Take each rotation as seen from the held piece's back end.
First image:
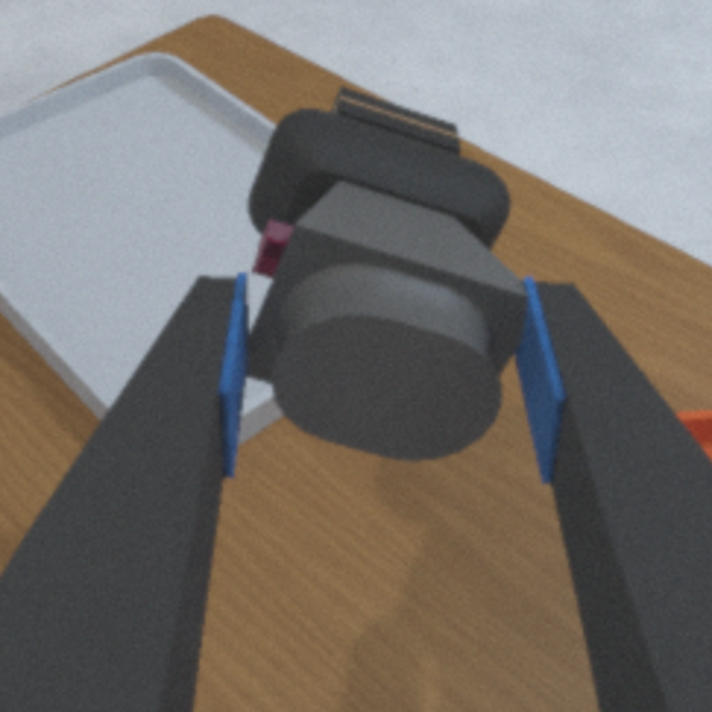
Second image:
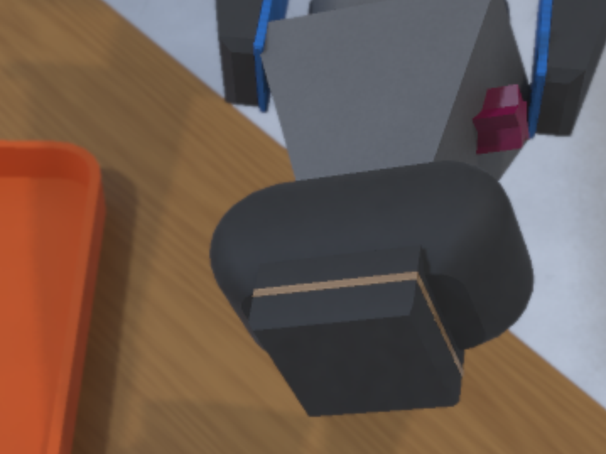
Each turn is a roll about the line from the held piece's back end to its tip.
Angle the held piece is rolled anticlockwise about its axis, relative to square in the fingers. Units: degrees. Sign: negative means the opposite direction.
-19.5
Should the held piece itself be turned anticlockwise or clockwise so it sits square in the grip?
anticlockwise
